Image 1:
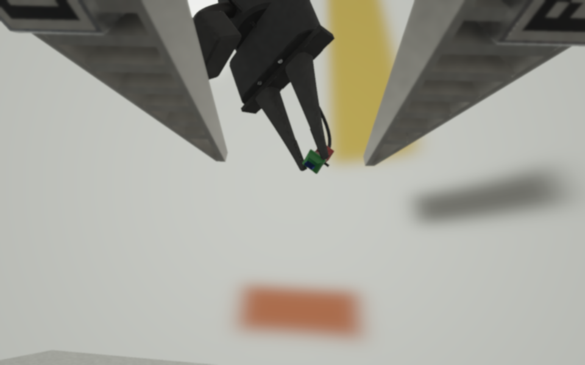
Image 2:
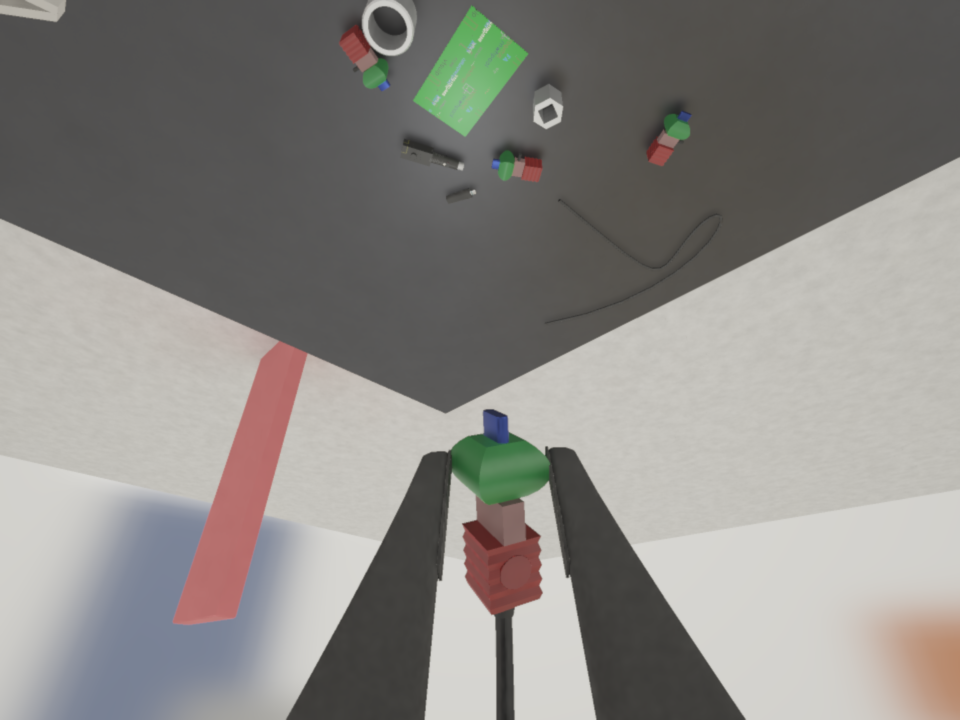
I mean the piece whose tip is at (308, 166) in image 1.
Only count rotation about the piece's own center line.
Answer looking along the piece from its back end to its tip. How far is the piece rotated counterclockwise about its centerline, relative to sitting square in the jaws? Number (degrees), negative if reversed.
-26
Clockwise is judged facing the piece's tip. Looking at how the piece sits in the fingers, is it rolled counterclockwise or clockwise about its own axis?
counterclockwise
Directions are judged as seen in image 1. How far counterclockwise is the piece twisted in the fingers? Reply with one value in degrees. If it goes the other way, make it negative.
26
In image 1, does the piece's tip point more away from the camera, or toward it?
toward
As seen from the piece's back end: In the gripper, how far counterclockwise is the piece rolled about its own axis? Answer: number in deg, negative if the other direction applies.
-26
